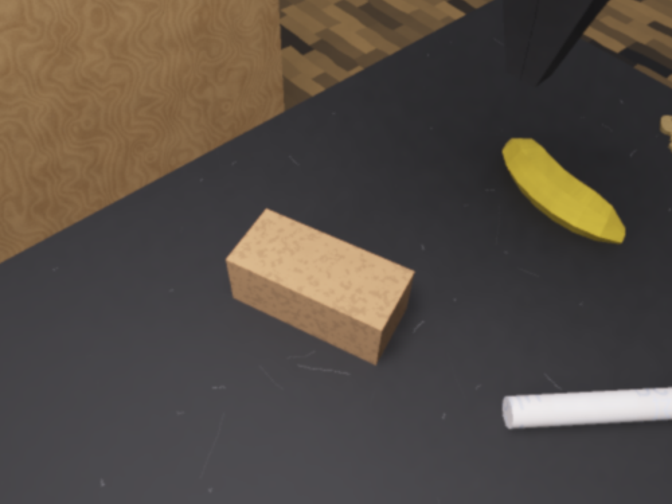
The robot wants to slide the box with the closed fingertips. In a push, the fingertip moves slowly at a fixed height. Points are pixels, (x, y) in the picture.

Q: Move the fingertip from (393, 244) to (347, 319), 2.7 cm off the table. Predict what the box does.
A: It slides, and turns clockwise by about 45° (seen from above).
